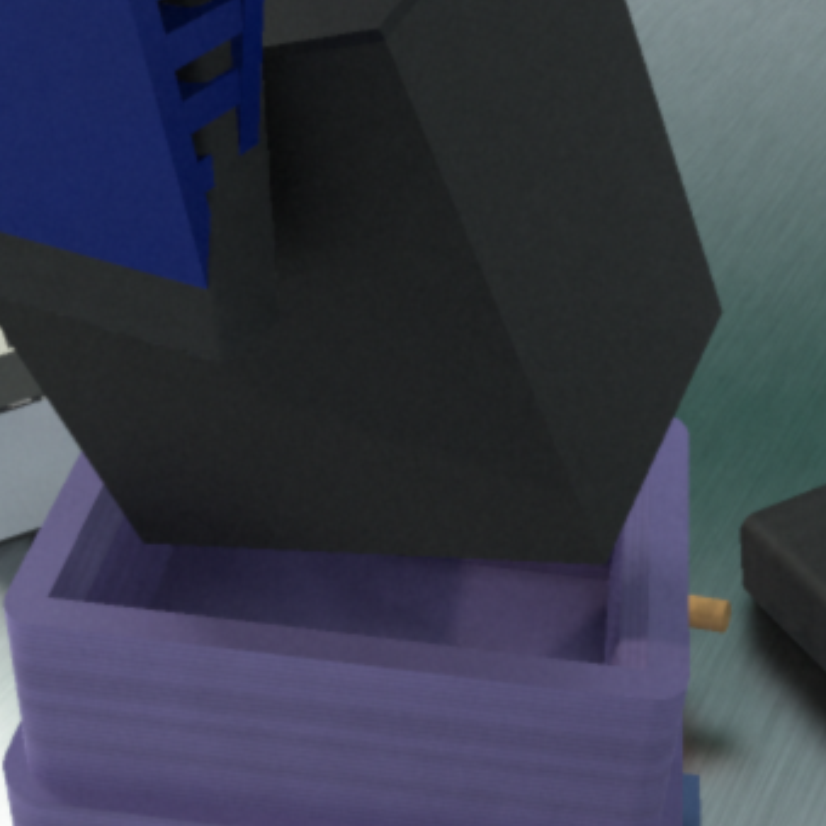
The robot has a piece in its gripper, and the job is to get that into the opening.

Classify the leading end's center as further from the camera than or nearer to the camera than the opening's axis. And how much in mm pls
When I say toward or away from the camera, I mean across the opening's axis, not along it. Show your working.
Leading end at (429, 434), opening at (376, 507)
Gap along the axis ≈ 10.2 mm
Pushed straight in, it lands at (423, 536)
Its miss has a component of 27.4 px nearer to the camera
Scale that way ≈ 7.38 px/mm
Offset = 27.4 / 7.38 = 3.7 mm
Final answer: 3.7 mm nearer
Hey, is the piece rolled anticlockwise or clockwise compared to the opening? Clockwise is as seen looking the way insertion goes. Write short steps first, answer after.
Across its leading end, its midline runs from (231, 435) to (663, 434)
Matched to the opening, that would run from (204, 486) to (677, 378)
So it's rolled about 18° clockwise
Final answer: clockwise
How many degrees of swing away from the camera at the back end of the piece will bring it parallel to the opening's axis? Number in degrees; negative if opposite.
3
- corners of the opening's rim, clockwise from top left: (172, 389), (630, 440), (620, 648), (80, 584)
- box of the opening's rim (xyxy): [80, 389, 630, 648]
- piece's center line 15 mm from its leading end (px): (354, 280)
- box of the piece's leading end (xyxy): [154, 321, 716, 564]
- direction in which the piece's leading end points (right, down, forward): [0.35, 0.71, 0.61]
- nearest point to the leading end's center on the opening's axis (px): (379, 406)
